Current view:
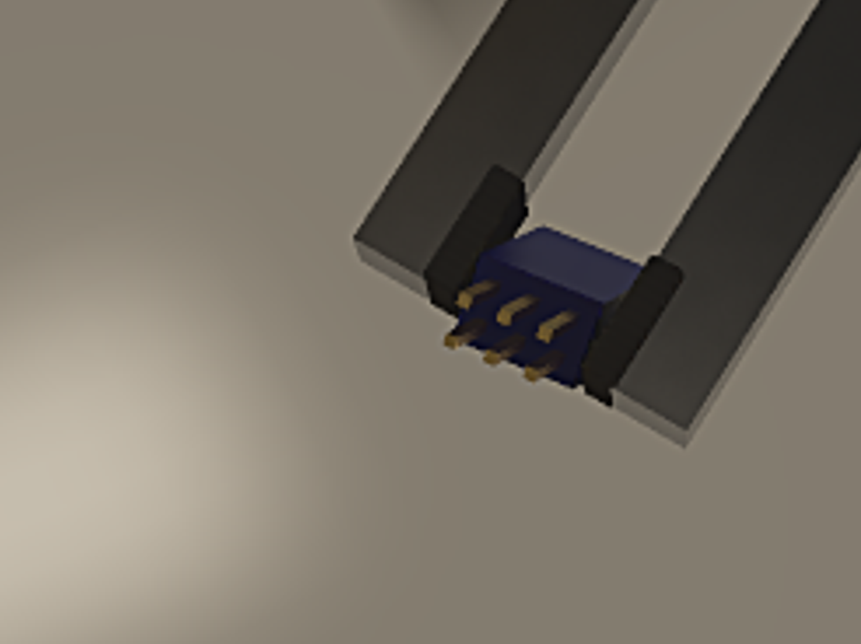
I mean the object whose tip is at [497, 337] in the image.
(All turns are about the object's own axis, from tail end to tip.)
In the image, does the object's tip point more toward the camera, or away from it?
Toward
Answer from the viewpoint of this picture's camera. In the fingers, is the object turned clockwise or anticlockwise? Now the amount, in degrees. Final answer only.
8° anticlockwise
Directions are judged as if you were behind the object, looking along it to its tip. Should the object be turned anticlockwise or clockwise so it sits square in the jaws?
Anticlockwise
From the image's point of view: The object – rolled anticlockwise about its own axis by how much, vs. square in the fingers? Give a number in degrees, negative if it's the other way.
8
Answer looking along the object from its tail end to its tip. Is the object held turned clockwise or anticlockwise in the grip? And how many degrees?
8° clockwise
